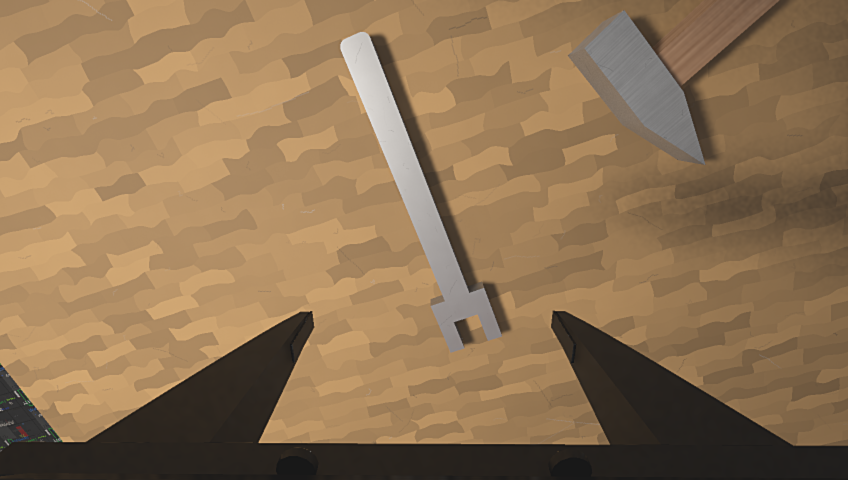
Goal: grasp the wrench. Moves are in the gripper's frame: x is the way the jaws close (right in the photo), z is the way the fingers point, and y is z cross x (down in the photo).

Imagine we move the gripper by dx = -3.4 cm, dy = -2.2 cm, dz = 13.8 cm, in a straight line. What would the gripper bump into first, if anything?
Nothing
